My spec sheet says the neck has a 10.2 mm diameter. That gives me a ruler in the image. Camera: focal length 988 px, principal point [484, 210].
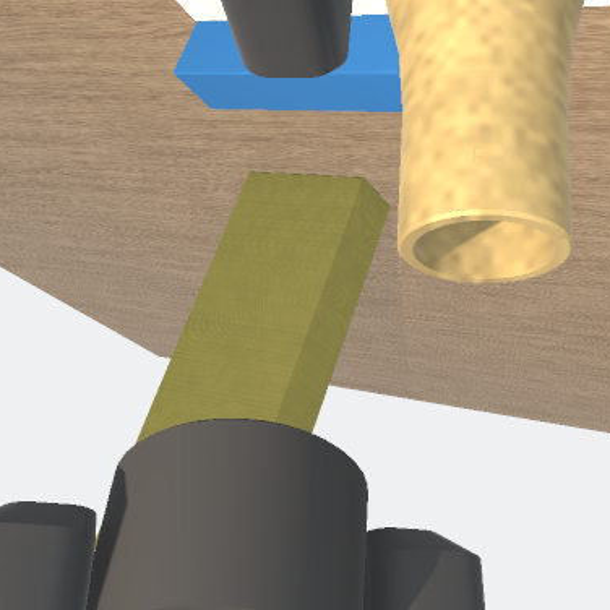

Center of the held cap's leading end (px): [244, 487]
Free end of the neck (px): [485, 251]
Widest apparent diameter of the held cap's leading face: 253 px
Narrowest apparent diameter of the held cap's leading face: 131 px
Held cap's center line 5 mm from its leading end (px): [233, 559]
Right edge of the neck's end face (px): [571, 256]
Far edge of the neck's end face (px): [474, 284]
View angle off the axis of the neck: 66 degrees
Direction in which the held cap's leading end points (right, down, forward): [-0.05, -0.69, 0.72]
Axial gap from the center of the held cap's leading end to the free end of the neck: 10.9 mm
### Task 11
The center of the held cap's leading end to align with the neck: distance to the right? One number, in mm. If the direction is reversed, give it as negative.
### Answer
13.8
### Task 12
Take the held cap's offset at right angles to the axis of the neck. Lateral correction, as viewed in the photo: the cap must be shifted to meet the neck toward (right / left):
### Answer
Right
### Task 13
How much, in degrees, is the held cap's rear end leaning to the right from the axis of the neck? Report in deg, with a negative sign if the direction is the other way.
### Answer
0
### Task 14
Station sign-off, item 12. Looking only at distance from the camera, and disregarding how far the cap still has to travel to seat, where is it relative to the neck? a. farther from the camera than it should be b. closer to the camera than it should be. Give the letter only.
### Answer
a
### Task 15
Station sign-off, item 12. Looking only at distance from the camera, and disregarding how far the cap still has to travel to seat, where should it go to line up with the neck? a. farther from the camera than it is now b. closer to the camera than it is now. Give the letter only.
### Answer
b
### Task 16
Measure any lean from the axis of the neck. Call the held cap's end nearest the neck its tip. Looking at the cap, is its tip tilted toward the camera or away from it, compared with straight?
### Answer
away
